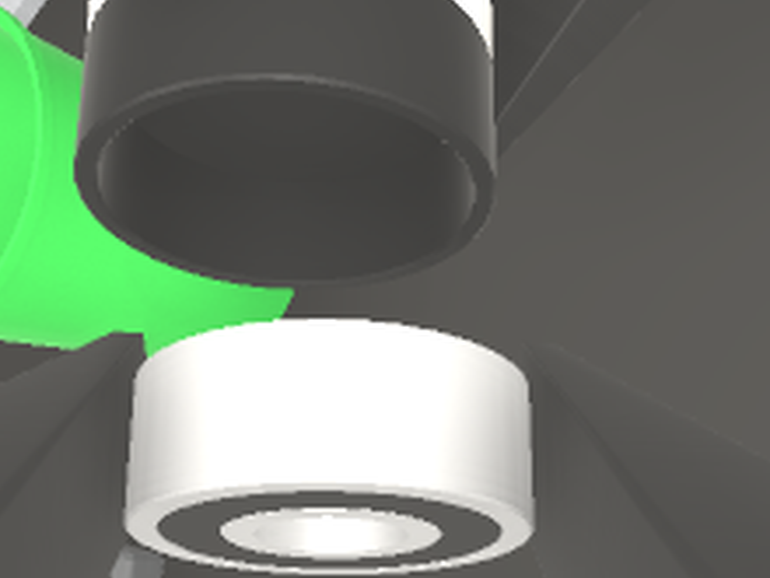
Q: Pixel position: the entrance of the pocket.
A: (288,202)

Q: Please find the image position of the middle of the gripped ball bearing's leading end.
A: (334,398)

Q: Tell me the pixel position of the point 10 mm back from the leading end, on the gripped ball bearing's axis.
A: (332,491)

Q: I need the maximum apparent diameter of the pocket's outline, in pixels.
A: 377 px

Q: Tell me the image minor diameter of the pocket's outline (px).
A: 188 px

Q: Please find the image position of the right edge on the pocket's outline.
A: (472,211)

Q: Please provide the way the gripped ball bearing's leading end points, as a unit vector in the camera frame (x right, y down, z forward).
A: [0.00, -0.95, 0.31]

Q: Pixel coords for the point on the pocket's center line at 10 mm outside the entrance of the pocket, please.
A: (285,284)

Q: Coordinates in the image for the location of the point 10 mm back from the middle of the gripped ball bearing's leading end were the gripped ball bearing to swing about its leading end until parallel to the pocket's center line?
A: (332,491)

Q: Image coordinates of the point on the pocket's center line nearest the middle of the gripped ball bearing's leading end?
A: (281,402)

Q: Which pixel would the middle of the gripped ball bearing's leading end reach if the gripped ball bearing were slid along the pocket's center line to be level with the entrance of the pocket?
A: (338,196)

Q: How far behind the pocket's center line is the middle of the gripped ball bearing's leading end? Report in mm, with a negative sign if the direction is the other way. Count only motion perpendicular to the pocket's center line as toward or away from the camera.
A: -1.9

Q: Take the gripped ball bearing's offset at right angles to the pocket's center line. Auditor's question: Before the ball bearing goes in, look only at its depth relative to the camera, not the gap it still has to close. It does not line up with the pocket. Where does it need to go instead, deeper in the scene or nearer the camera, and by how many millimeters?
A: Deeper in the scene, 1.9 mm
